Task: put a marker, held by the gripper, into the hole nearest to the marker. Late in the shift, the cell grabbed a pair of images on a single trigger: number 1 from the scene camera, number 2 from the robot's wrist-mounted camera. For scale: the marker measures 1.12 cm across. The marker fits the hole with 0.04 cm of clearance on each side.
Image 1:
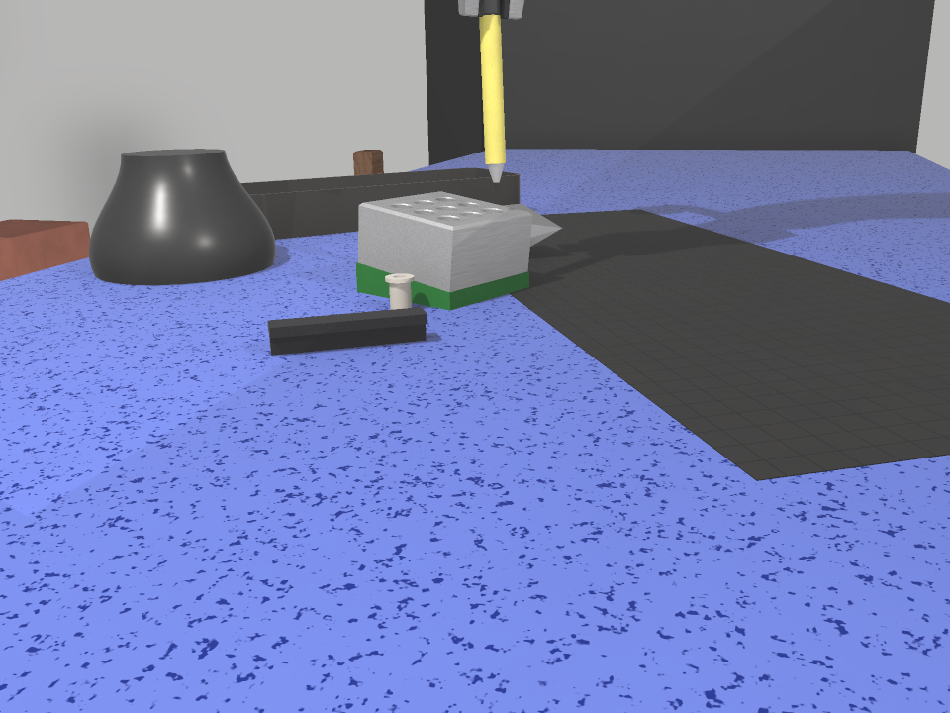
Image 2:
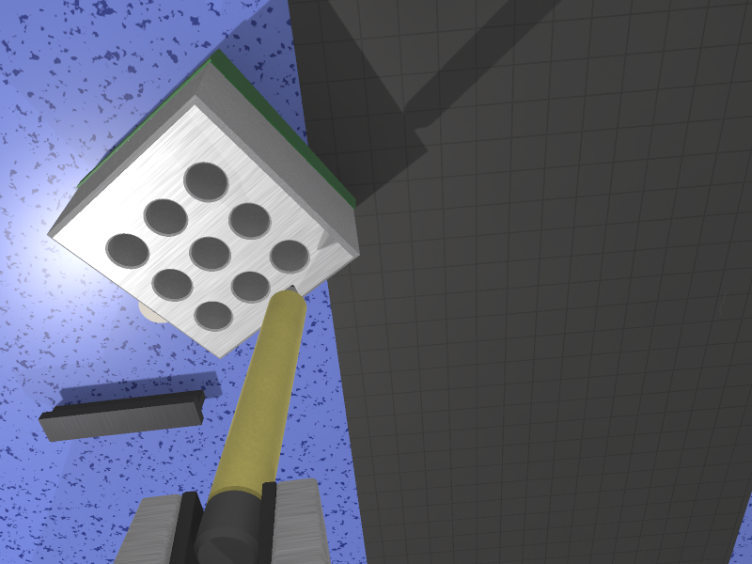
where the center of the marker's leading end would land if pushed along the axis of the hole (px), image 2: (293,264)
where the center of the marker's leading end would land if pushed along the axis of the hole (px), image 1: (494,211)
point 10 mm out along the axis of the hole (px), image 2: (289,274)
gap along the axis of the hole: 12.5 mm
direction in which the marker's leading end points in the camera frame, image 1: [0.04, 0.97, 0.22]
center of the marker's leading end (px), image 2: (292,286)
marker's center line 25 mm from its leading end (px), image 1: (494,142)
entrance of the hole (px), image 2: (289,257)

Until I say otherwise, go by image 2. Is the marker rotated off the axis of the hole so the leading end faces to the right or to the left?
right
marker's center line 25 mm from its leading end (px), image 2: (282,326)

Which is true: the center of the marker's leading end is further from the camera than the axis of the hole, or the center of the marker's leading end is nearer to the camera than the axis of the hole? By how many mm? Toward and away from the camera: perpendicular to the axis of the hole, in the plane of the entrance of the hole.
2.8 mm further

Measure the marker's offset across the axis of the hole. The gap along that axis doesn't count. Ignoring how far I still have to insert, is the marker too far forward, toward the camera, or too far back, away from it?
It's too far back.
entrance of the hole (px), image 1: (492,210)
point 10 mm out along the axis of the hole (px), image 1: (493,192)
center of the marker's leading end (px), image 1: (496,189)

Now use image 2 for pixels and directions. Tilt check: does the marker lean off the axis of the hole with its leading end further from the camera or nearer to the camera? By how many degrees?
9° further

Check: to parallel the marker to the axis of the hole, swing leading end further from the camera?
no

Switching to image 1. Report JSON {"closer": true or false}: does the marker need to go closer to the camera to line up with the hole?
{"closer": false}

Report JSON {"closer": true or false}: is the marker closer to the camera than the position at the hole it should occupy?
{"closer": true}
